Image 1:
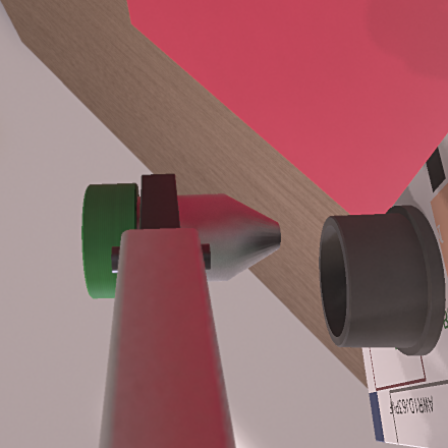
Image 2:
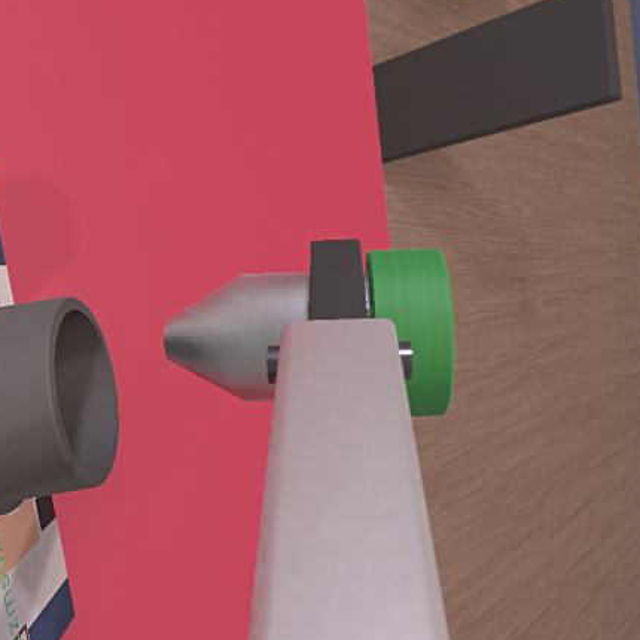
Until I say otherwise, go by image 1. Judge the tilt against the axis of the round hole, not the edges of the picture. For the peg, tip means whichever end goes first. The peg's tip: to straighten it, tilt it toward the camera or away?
Toward, by 7.8°.
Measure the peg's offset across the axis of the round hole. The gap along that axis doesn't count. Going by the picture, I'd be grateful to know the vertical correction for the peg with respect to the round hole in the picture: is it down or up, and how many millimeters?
Down, 12.9 mm
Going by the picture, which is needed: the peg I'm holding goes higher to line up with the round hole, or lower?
lower
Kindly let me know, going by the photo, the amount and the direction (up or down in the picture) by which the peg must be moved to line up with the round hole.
Down, 12.9 mm
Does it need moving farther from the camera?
No.
